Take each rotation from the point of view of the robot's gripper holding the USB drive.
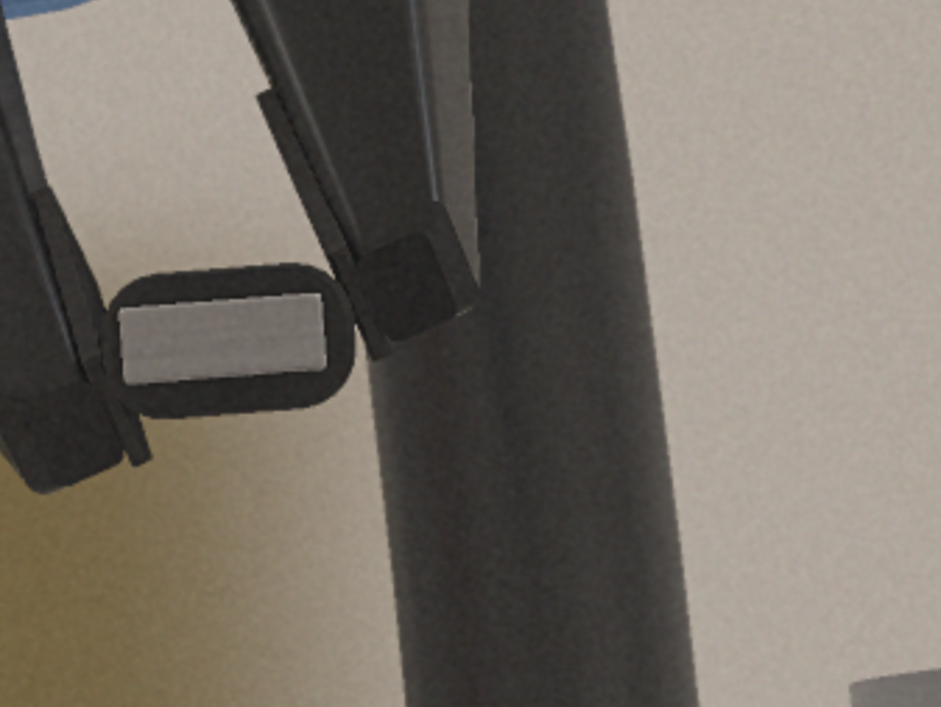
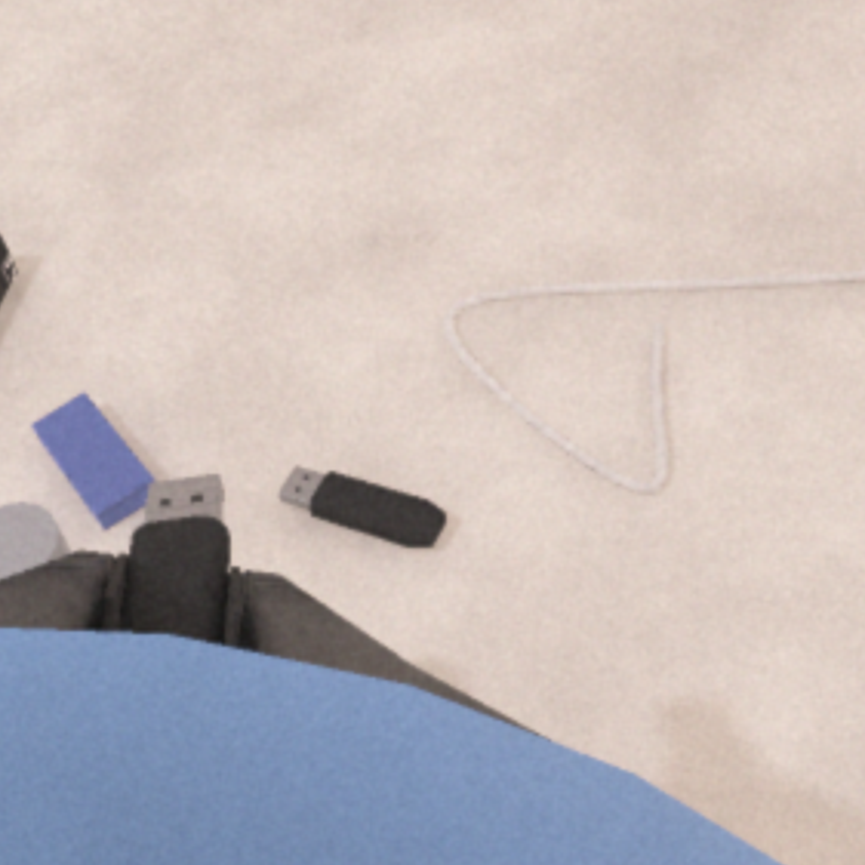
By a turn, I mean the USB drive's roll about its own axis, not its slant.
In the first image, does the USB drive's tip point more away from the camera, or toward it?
Toward
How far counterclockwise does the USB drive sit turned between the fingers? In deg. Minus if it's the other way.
19
